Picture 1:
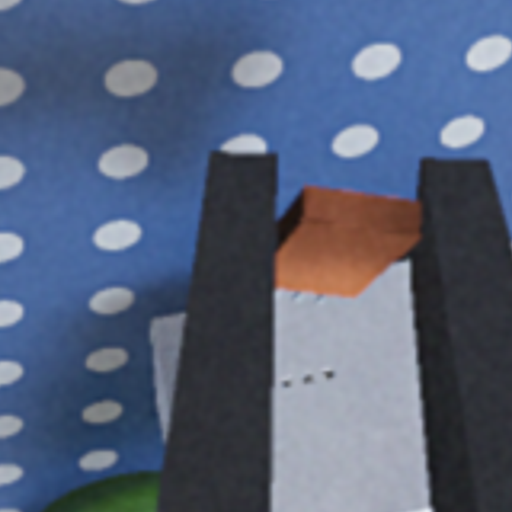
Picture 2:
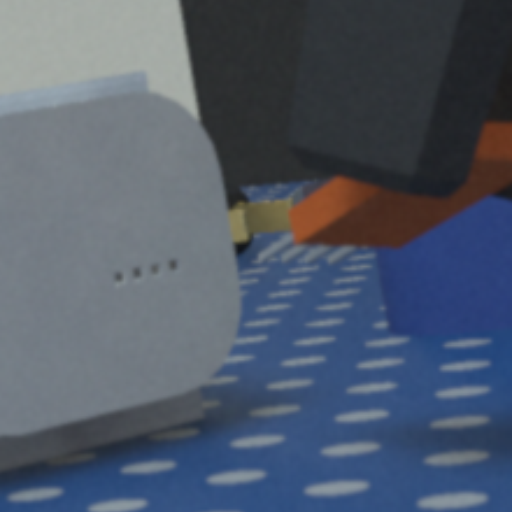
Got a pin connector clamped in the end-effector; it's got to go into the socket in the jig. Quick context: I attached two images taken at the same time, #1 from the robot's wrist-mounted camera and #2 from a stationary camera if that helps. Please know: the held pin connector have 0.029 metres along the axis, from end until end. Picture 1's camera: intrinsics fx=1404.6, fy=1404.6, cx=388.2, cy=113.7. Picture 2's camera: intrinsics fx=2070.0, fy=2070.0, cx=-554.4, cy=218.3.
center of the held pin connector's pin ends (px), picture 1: (285, 296)
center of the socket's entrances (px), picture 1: (297, 380)
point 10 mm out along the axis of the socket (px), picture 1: (300, 335)
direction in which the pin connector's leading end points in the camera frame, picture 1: [-0.31, 0.38, 0.87]
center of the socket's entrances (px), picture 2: (147, 271)
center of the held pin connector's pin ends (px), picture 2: (296, 259)
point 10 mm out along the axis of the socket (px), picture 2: (216, 267)
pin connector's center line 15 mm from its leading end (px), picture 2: (387, 202)
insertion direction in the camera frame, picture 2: [-0.40, 0.06, 0.91]
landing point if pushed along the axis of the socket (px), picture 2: (162, 267)
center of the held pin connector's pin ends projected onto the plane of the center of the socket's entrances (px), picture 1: (280, 384)
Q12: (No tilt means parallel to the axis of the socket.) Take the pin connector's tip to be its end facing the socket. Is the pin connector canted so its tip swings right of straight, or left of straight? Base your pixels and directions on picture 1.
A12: Left
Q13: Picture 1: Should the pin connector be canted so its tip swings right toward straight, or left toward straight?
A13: Right
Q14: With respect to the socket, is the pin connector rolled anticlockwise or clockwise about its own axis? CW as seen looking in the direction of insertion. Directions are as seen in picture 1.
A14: clockwise
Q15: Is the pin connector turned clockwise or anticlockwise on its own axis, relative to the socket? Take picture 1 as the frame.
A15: clockwise
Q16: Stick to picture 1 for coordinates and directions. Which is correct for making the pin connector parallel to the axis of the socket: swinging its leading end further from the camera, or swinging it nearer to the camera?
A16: nearer
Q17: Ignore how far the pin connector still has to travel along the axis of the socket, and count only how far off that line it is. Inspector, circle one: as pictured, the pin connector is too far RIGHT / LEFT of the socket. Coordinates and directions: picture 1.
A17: Left
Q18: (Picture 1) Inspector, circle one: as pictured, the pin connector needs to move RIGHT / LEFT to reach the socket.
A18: Right
